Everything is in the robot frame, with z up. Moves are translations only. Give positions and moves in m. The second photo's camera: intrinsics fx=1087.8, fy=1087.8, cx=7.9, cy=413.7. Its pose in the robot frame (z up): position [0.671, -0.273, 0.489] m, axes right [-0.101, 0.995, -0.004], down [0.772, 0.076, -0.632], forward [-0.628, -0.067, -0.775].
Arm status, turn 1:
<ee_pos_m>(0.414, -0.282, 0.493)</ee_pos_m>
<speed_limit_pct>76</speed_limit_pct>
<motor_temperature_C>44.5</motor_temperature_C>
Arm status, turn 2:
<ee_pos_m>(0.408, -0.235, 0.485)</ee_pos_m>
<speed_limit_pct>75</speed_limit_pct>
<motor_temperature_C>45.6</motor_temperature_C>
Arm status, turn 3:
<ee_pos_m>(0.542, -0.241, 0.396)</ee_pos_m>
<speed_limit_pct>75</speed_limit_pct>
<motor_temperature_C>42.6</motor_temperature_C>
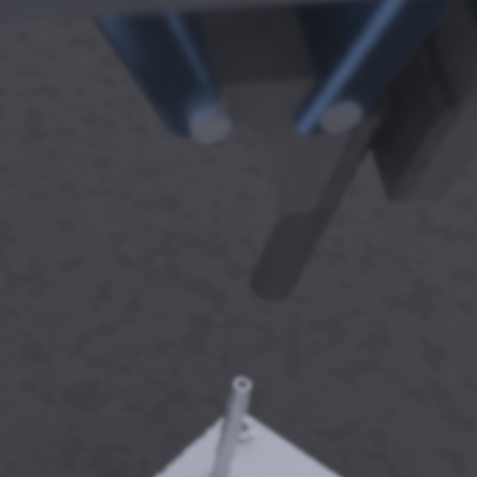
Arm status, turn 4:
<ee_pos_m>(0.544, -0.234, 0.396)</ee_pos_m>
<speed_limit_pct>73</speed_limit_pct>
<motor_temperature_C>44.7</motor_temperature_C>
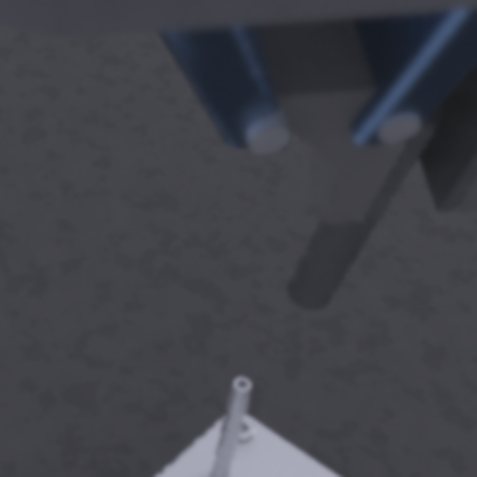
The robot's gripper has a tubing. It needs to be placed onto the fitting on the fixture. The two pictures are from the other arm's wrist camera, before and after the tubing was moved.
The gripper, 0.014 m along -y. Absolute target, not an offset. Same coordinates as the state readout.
(0.544, -0.248, 0.396)
